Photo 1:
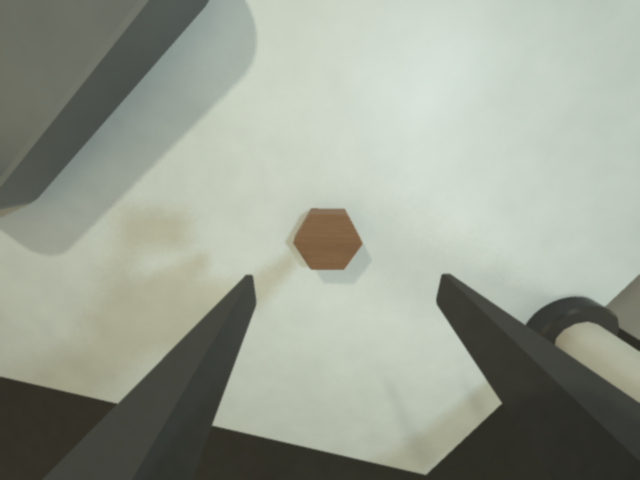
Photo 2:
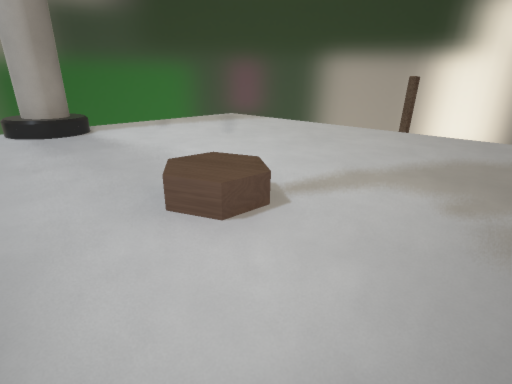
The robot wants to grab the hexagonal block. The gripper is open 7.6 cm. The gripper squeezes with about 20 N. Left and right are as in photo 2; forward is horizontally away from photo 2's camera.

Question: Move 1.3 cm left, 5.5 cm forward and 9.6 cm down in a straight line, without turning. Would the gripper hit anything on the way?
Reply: No.
